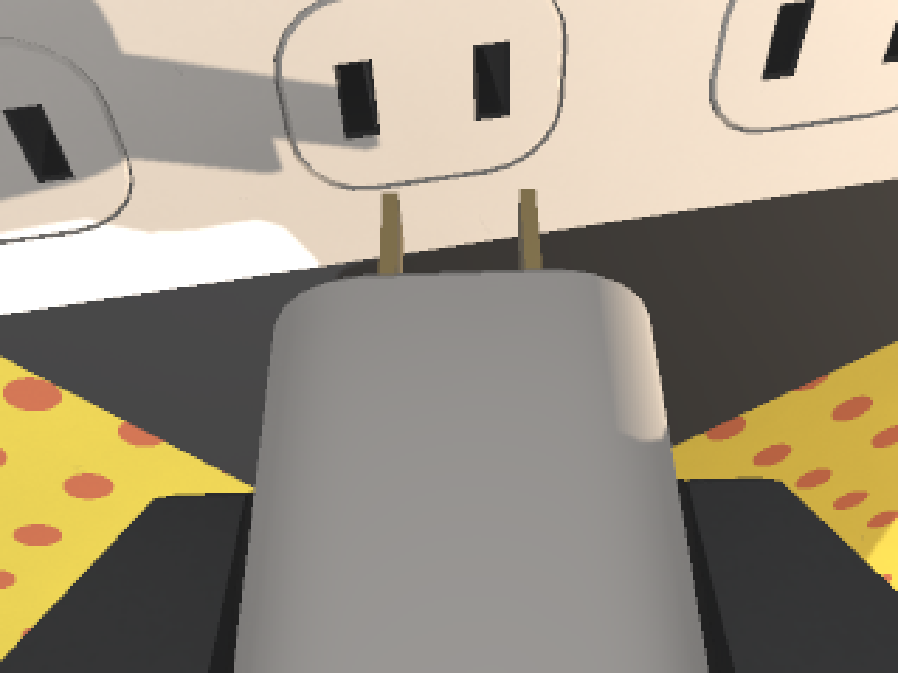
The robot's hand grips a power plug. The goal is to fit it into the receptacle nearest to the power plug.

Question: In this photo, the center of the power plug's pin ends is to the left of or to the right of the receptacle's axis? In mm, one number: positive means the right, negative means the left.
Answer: 0.3
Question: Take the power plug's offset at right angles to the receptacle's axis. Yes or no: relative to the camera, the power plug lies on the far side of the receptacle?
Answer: Yes
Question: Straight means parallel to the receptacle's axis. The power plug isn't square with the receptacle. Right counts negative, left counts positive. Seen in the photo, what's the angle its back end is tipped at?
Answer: 9.6°
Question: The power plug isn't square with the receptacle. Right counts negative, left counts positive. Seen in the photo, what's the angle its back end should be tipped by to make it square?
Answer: -9.6°
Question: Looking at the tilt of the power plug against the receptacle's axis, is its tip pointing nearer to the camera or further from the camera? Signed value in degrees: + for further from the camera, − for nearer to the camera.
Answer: -0.9
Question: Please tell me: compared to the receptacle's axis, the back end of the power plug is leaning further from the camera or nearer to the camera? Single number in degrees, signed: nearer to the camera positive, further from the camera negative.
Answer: -0.9
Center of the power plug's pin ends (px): (459, 212)
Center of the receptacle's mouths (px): (424, 91)
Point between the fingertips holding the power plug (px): (466, 496)
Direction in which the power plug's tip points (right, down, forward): [-0.02, -0.83, 0.56]
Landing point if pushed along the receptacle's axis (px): (445, 157)
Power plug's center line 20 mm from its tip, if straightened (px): (502, 373)
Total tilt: 9.6°
